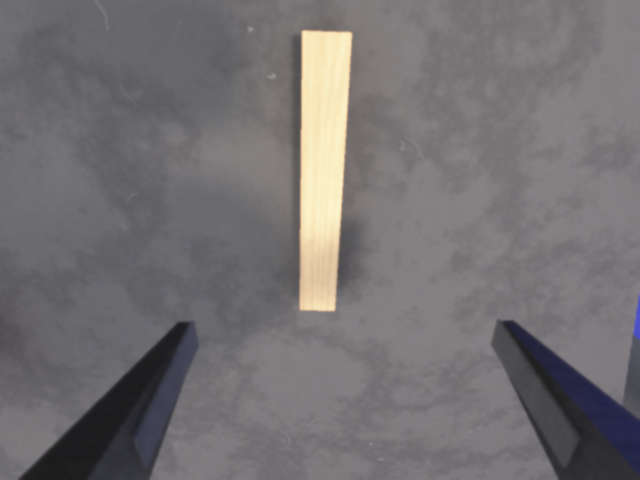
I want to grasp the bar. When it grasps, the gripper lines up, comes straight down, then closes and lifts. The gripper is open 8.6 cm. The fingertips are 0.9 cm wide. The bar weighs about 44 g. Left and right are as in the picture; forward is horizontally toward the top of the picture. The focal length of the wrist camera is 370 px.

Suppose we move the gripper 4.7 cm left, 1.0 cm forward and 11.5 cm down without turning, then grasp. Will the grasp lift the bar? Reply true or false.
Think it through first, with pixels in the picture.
Open fingertips: (171, 181) and (325, 180)
Their height above the table: 0.9 cm
Way in: a finger hits the bar at (327, 179).
Answer: false

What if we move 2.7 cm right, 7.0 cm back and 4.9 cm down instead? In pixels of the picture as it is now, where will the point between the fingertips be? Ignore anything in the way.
(390, 378)

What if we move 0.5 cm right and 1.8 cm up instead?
(370, 381)

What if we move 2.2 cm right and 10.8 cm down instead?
(373, 202)

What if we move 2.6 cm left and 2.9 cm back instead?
(263, 402)
